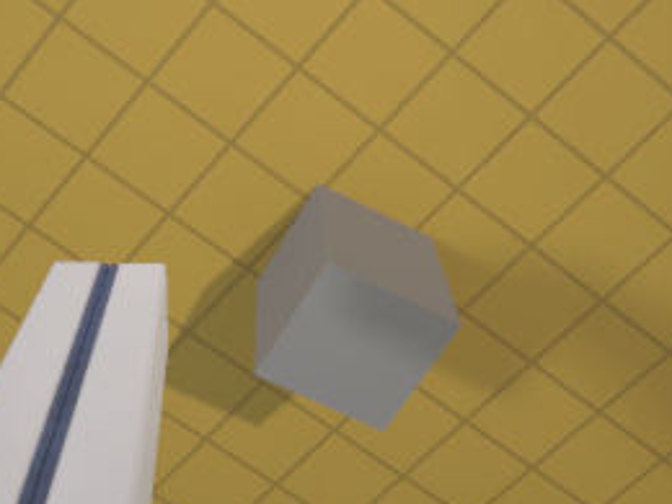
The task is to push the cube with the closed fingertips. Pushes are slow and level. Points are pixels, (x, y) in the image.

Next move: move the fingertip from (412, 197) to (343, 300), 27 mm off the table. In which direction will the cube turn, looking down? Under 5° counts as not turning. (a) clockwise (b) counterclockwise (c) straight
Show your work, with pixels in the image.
In the image, it goes mostly down.
The center of mass is at (349, 301). Projected to the push's height, it's at (354, 336).
The push's line passes left of the center of mass.
Pushing down, left of the center of mass, turns it counterclockwise.
Answer: b
